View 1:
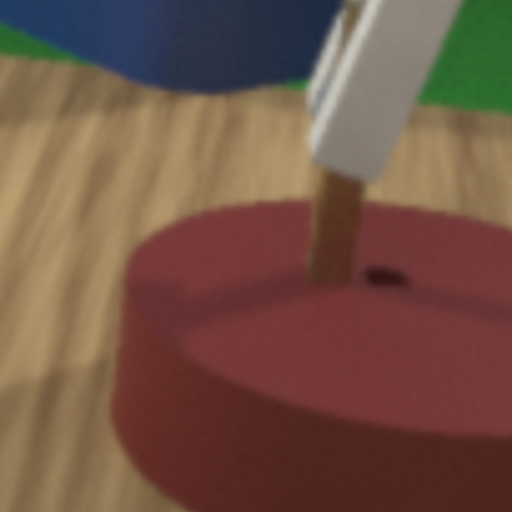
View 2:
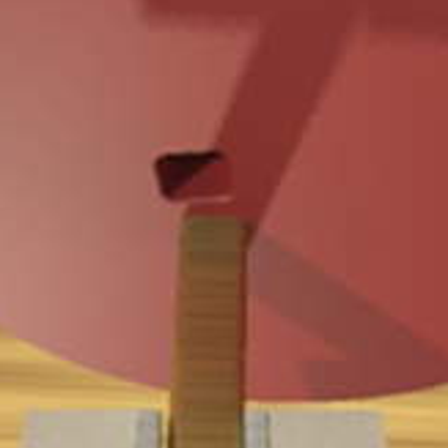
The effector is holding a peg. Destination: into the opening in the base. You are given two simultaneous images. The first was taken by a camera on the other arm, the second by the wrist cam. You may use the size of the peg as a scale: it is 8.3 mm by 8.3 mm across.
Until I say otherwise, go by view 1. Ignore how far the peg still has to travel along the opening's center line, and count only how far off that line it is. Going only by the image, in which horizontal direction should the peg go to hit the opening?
Rightward

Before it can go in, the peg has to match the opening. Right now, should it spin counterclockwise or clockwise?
counterclockwise

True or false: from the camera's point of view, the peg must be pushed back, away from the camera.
True
